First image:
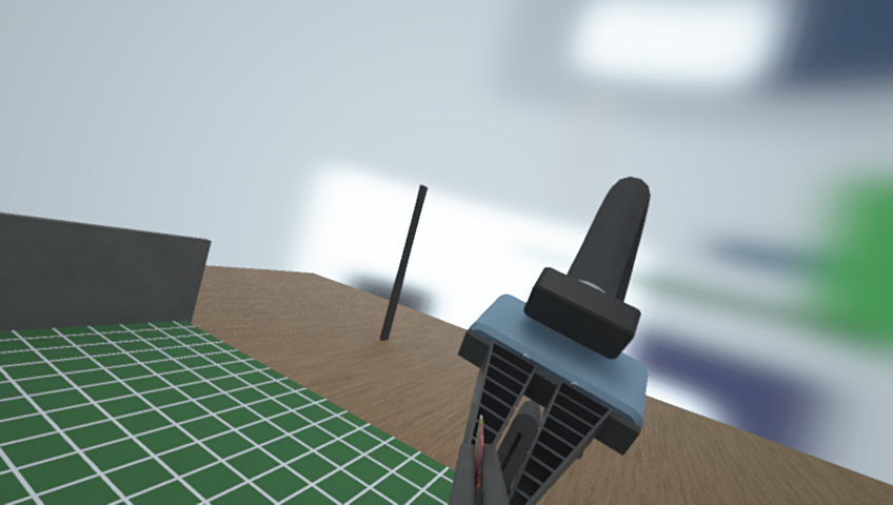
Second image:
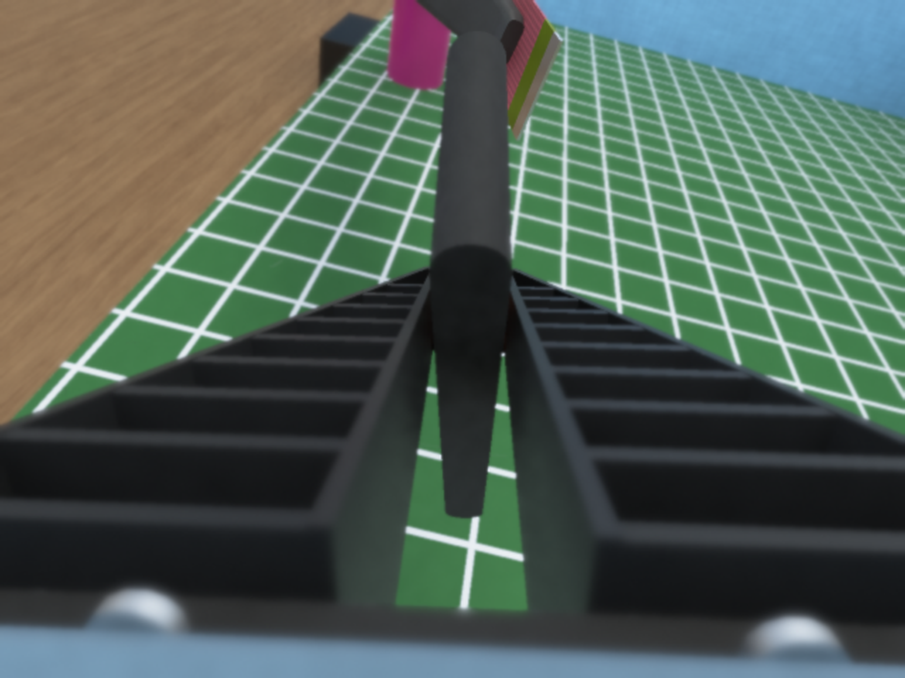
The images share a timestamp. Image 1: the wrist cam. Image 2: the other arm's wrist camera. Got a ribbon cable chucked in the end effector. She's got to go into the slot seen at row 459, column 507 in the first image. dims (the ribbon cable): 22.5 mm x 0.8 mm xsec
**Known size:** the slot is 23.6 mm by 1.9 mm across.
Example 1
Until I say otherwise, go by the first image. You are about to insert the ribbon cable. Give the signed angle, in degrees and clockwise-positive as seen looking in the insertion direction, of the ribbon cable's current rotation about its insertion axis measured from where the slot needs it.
-19°
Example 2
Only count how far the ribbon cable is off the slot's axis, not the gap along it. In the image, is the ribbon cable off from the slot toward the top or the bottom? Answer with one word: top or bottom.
top
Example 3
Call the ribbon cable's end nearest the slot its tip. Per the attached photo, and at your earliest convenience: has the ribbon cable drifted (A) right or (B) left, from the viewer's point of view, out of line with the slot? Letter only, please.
B
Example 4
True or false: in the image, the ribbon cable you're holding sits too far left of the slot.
True
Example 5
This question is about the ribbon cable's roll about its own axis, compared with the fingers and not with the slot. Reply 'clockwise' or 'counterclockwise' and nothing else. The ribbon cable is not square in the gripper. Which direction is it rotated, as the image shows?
clockwise
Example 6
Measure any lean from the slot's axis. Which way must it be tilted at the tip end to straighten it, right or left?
right
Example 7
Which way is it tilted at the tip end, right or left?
left
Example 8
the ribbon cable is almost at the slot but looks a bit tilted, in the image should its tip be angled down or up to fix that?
its tip should be angled down.
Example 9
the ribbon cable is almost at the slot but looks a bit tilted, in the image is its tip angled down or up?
its tip is angled up.
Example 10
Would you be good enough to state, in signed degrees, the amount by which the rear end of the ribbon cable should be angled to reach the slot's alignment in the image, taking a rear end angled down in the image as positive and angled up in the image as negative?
-10°
